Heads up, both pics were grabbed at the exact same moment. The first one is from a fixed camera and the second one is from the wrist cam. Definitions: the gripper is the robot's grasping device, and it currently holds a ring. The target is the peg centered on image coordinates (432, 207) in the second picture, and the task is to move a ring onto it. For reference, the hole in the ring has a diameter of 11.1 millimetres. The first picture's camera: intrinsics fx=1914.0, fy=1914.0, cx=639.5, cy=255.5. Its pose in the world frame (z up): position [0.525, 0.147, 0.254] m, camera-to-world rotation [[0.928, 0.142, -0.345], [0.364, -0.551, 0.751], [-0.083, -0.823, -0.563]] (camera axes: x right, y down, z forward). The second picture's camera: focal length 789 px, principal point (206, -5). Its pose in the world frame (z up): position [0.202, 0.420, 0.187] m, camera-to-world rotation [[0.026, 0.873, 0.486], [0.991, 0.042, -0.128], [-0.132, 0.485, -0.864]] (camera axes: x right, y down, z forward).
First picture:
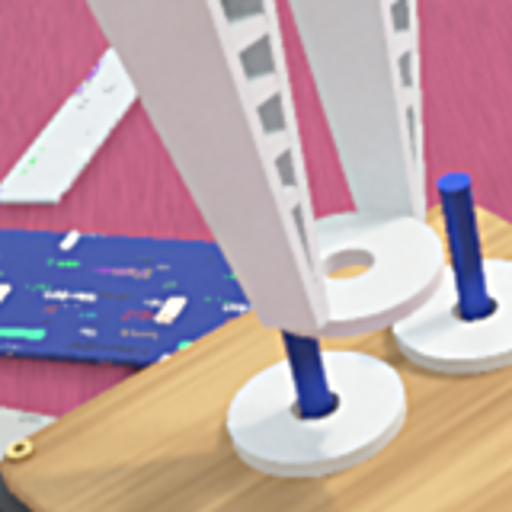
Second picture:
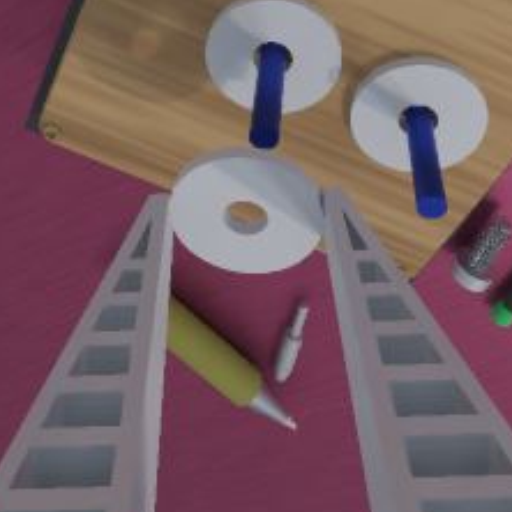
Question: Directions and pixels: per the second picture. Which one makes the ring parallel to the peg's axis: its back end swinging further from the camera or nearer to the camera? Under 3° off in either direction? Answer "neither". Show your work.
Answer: If it were straight, the ring would be seen about 44° from end-on
It's seen about 44° from end-on
Its back end leans 44 - 44 = 0°
=> neither
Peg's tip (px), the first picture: (454, 181)
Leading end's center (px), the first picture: (351, 281)
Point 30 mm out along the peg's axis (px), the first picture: (434, 59)
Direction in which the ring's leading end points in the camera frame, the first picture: [0.08, 0.82, 0.56]
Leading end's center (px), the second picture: (247, 205)
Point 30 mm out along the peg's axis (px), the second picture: (448, 310)
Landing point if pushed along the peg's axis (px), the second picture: (248, 193)
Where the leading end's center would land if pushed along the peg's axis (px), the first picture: (354, 298)
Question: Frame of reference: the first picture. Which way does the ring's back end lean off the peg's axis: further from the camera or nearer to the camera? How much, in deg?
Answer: 0°
